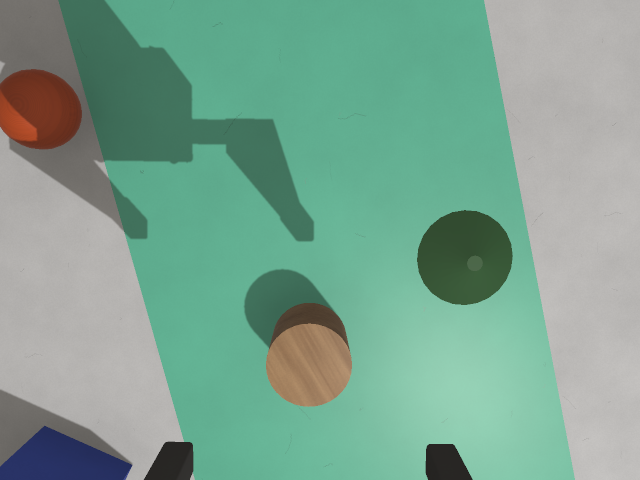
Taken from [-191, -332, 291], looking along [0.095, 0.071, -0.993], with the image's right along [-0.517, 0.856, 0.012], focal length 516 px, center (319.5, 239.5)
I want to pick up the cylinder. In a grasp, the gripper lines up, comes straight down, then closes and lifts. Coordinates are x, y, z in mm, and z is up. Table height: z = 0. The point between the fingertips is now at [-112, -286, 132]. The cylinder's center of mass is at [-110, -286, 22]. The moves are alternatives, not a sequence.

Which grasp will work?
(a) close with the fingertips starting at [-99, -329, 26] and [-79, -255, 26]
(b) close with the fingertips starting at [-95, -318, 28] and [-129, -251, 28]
(b)

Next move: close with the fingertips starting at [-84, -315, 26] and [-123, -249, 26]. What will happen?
It's held firmly, and lifts cleanly.

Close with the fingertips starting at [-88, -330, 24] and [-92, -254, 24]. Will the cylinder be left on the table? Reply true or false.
true

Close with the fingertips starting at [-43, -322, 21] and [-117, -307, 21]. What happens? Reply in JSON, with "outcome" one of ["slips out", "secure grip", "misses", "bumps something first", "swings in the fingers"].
{"outcome": "bumps something first"}

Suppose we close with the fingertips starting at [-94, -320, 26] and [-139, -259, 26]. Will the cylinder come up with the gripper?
Yes.

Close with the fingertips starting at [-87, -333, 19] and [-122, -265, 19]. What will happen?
It's held firmly, and lifts cleanly.

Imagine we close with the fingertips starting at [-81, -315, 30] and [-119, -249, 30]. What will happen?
It's held firmly, and lifts cleanly.

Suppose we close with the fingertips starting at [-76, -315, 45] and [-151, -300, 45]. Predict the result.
The fingers miss it, and close on air.

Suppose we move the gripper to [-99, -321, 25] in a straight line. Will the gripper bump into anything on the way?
Yes.

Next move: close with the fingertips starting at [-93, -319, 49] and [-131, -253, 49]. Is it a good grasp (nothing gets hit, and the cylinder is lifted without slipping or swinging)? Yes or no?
No

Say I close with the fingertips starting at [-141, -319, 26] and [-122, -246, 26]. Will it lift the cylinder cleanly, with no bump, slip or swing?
No.

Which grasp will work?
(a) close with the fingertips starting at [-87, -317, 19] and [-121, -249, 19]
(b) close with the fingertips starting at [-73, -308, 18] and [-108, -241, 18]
(a)
